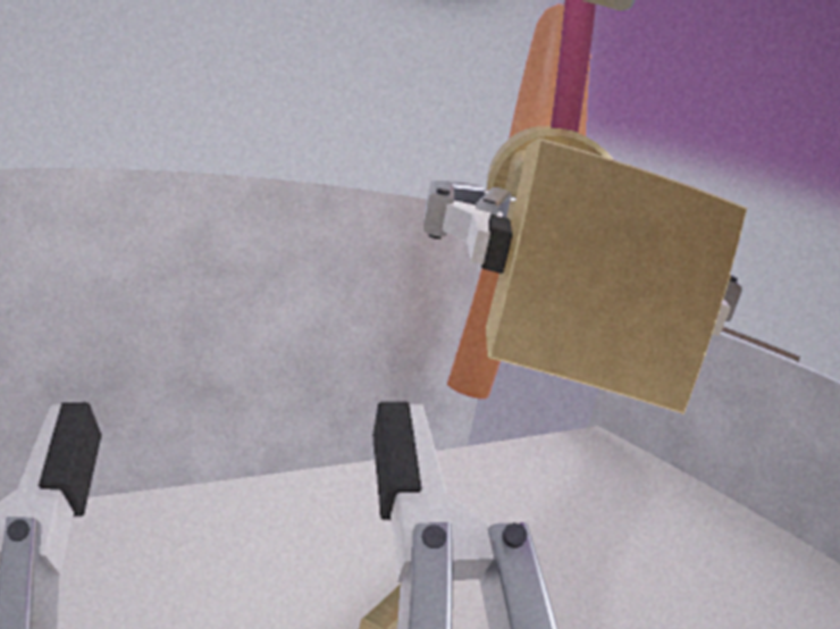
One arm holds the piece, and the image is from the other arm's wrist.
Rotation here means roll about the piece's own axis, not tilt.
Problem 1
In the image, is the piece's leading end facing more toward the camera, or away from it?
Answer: toward
